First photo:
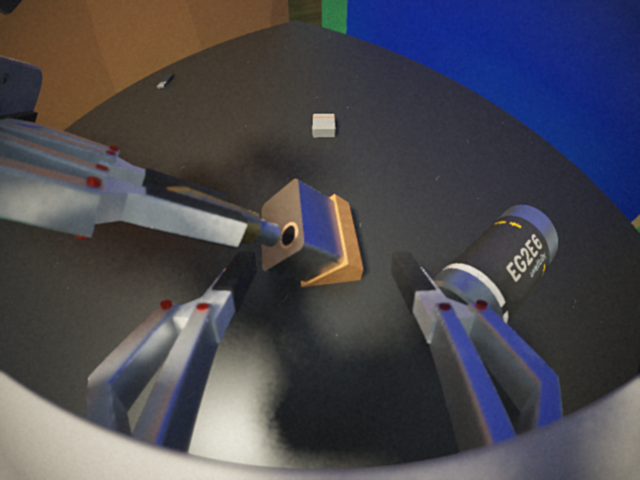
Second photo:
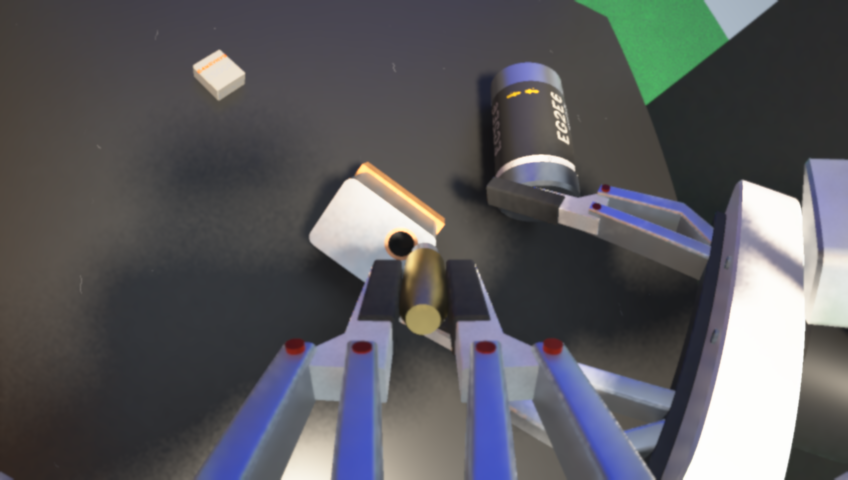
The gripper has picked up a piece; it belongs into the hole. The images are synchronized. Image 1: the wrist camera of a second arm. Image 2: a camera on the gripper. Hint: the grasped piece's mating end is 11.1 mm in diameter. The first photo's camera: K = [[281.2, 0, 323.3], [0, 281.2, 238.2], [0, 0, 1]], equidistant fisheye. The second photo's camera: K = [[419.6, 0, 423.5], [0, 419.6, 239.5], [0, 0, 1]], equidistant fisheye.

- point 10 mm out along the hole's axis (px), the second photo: [398, 250]
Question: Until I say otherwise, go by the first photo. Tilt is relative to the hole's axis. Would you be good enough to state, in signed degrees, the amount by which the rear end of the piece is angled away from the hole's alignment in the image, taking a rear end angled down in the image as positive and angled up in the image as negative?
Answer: +2.6°
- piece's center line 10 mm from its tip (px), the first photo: [258, 230]
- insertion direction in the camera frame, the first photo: [0.68, 0.30, 0.67]
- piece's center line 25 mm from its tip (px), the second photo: [424, 278]
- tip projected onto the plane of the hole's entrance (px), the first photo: [297, 245]
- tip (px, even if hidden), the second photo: [425, 254]
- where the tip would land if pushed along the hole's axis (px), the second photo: [426, 245]
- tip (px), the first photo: [275, 236]
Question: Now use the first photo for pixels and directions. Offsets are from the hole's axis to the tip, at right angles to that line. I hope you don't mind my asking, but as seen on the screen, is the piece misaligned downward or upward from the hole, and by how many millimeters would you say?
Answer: Downward, 2.9 mm
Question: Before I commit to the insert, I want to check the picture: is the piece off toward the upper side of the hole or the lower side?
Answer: It's off toward the lower side in the picture.
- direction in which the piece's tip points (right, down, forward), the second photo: [0.01, -0.29, 0.96]
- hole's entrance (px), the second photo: [401, 244]
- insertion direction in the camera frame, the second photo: [0.05, -0.25, 0.97]
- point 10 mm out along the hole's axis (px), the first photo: [273, 229]
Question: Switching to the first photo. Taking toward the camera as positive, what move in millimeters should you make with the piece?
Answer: -10.6 mm
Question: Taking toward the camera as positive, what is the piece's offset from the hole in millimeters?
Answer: 10.6 mm
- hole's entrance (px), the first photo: [288, 235]
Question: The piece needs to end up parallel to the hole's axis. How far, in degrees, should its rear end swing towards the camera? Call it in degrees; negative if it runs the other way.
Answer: -1.3
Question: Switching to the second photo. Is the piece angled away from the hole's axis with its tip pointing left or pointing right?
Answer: left
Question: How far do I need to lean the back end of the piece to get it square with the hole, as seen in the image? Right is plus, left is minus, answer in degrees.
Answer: -2.4°
